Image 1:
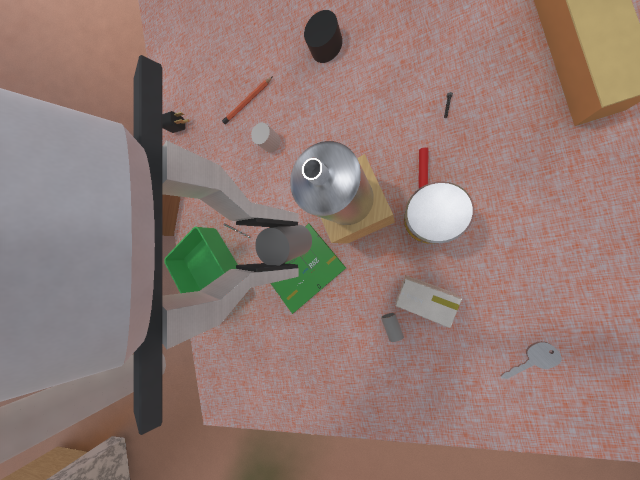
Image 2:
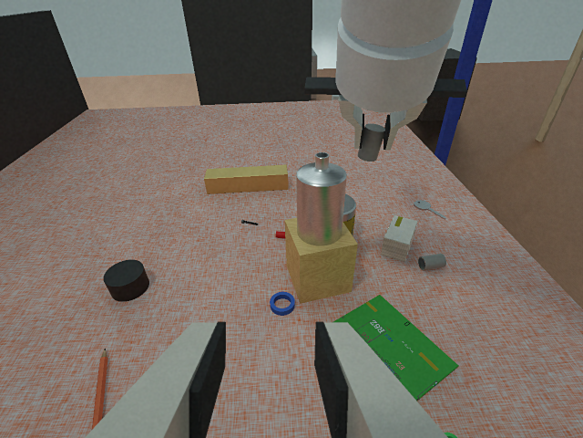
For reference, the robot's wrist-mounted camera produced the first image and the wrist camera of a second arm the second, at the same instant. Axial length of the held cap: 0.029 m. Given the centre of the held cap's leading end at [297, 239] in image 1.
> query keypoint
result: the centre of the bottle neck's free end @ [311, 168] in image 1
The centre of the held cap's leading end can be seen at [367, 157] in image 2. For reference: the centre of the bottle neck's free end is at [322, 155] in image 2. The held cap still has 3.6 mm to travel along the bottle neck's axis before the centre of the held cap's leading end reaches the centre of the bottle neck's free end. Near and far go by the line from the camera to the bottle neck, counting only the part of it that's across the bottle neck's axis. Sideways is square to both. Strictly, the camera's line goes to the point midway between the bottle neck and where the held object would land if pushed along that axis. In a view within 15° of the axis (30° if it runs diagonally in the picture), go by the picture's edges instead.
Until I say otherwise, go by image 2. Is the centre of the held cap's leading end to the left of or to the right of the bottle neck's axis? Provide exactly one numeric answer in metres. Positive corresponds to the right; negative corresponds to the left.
+0.0430
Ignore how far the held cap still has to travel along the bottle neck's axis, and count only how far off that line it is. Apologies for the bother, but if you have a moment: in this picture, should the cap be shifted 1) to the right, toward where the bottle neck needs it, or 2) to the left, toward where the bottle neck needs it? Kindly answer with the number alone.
2
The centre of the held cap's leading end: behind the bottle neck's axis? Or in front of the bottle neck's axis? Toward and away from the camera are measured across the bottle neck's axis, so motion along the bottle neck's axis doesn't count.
in front
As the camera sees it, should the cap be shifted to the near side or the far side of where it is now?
the far side
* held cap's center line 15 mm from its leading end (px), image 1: [285, 243]
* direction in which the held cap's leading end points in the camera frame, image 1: [0.33, -0.14, 0.93]
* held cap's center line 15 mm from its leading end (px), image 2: [371, 142]
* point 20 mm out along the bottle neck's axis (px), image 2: [322, 135]
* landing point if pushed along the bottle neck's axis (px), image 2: [366, 160]
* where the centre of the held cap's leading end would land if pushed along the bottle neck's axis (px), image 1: [300, 240]
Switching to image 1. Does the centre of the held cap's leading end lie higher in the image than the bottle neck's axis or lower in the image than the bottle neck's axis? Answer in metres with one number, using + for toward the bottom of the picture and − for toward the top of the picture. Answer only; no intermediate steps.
+0.0423
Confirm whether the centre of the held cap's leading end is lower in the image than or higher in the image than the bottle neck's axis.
lower
